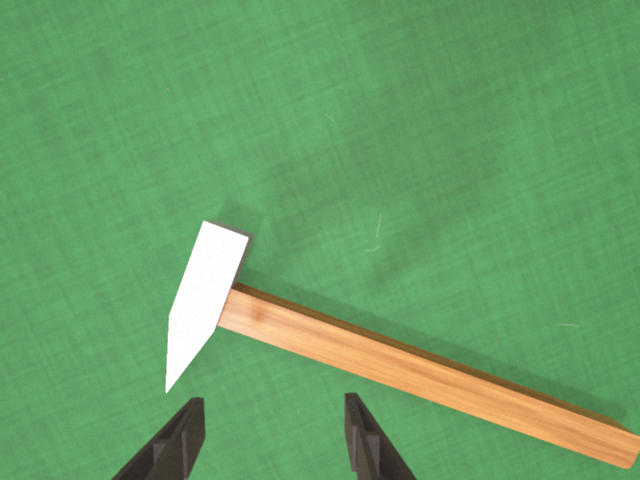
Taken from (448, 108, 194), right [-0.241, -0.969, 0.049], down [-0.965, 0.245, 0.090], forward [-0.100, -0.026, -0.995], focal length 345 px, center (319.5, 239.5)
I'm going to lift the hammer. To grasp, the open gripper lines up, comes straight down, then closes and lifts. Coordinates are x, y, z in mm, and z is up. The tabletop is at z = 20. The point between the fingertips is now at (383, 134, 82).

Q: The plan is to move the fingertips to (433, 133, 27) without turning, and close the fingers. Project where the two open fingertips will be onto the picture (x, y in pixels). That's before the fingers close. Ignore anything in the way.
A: (210, 252) and (307, 251)

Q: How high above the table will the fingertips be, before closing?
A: 7 mm

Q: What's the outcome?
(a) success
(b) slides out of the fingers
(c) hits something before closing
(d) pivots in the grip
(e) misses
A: c

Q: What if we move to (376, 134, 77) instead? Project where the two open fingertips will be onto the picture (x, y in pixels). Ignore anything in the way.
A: (214, 424) and (346, 420)

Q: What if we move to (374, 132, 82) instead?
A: (217, 439) and (355, 434)
